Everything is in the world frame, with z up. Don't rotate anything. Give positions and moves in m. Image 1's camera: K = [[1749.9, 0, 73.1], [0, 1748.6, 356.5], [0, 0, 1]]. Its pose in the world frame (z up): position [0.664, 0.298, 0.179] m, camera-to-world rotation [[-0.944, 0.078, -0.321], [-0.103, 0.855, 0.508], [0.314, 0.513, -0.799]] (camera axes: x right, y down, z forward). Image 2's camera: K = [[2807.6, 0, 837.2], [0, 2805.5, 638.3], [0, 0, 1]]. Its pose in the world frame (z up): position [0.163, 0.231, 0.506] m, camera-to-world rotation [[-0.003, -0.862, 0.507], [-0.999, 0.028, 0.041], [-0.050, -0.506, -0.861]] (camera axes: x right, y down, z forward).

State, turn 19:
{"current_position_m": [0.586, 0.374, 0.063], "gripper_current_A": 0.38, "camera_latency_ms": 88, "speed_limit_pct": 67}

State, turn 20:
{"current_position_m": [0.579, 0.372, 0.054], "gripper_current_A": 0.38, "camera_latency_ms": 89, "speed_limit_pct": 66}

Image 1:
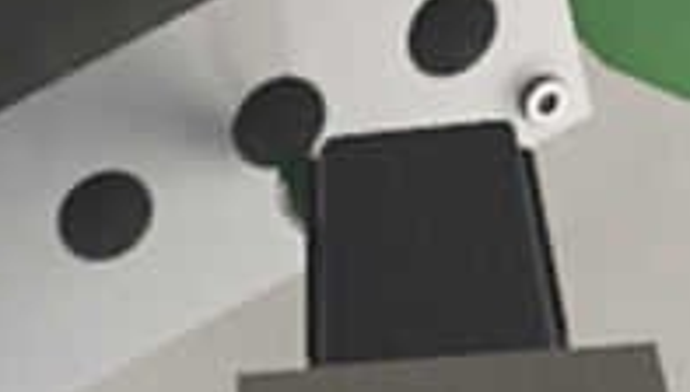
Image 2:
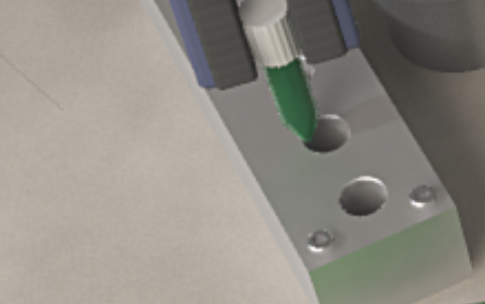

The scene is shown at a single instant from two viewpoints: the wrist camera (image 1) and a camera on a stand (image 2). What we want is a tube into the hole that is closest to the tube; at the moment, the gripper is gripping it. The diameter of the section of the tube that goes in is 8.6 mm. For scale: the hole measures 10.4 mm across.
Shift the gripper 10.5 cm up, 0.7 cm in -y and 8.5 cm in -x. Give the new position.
[0.494, 0.365, 0.159]
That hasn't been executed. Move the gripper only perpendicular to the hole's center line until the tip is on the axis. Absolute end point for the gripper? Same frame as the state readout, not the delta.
[0.580, 0.368, 0.054]
